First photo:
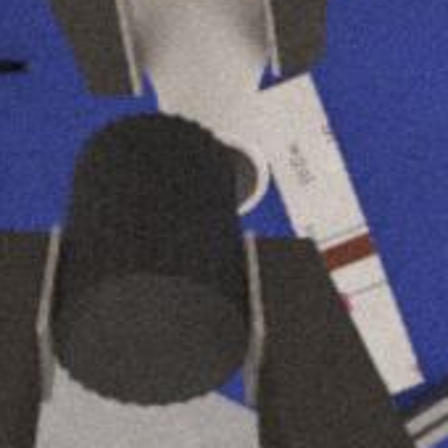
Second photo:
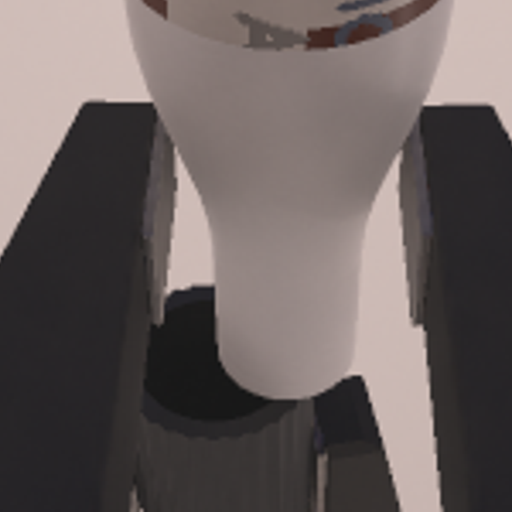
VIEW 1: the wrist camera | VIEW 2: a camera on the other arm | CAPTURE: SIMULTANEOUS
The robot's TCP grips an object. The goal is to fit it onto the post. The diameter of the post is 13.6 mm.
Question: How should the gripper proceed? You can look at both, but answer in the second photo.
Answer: Shift the object 7 mm right and 1 mm farther from the camera. Then push it straight on.
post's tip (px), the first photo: (213, 179)
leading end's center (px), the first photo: (154, 178)
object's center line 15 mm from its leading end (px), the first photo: (152, 259)
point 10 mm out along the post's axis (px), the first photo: (216, 231)
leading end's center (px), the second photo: (214, 358)
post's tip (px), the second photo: (286, 346)
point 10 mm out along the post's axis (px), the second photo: (286, 399)
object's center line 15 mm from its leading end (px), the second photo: (219, 434)
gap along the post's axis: 0 mm
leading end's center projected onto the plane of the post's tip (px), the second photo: (214, 357)
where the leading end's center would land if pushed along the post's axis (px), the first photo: (154, 177)
